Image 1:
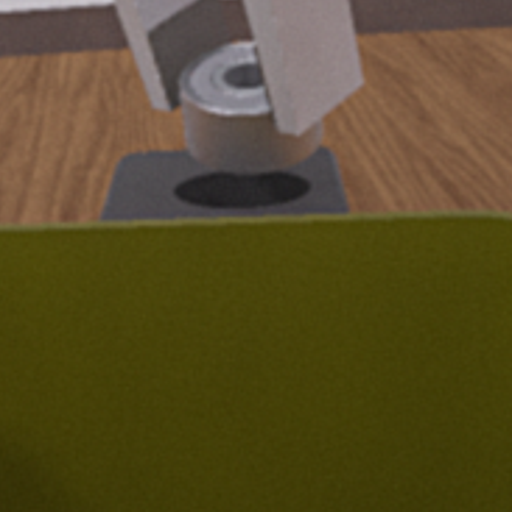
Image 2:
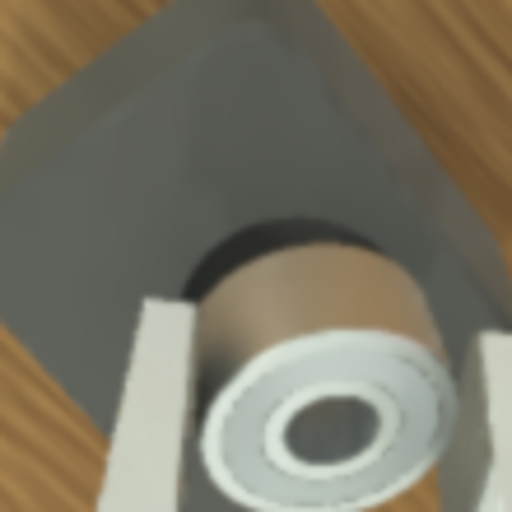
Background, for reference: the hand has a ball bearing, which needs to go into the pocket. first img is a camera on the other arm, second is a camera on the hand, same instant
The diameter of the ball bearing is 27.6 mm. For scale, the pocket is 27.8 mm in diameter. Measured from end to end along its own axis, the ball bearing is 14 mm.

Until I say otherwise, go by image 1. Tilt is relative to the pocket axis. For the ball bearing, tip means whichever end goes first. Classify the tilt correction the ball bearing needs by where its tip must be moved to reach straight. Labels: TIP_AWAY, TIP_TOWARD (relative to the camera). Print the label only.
TIP_TOWARD
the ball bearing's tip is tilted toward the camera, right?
no
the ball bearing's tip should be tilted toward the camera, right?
yes
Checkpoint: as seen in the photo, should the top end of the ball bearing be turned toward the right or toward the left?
right
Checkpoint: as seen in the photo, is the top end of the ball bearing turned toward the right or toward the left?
left
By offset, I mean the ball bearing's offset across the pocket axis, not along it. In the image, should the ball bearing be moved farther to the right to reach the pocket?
No
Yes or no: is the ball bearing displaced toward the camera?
No
